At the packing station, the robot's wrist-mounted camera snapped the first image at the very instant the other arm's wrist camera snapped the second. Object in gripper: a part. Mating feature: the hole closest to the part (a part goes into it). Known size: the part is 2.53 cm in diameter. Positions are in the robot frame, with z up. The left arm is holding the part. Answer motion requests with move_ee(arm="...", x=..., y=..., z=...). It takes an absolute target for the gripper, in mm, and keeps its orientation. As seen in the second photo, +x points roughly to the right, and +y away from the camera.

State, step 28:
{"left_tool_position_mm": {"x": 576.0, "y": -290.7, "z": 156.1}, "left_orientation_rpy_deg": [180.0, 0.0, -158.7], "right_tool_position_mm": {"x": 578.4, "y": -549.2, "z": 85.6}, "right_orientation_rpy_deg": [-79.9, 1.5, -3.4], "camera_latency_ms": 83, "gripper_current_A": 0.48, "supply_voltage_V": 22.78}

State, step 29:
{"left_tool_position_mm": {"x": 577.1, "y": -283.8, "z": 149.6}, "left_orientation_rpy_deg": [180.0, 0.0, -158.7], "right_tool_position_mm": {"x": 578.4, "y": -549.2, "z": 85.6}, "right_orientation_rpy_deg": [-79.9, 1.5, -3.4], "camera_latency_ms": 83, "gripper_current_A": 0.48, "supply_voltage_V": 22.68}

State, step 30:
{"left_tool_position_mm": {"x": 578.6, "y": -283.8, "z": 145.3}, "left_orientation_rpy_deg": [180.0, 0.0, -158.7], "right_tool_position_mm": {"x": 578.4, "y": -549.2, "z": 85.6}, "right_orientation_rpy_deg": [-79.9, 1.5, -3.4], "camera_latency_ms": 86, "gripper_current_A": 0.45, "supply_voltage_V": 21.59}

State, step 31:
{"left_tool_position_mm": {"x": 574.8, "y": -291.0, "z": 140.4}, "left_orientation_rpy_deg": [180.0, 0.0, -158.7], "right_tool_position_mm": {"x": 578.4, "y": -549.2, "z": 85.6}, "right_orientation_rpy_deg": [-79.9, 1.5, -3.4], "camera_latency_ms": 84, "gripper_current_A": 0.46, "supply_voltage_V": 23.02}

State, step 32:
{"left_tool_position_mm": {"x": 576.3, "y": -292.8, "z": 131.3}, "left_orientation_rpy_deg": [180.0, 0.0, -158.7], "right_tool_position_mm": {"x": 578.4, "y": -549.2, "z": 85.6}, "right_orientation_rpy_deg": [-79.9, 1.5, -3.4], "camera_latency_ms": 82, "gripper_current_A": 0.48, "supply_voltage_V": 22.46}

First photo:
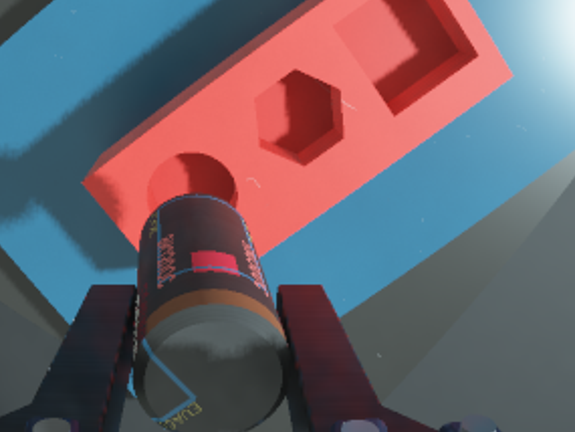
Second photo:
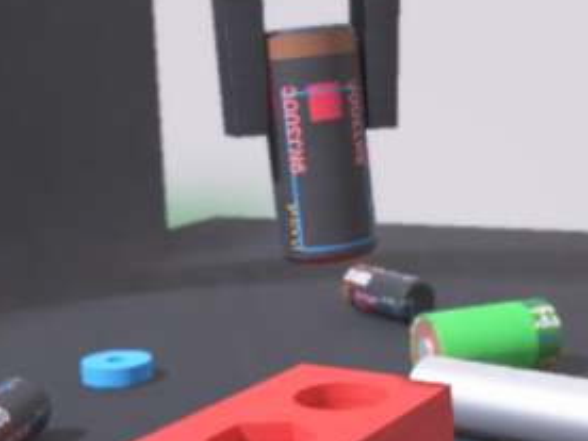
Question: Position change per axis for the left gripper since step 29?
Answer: {"x": -0.8, "y": -9.0, "z": -18.3}
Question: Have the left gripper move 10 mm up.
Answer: move_ee(arm="left", x=576.3, y=-292.8, z=141.3)
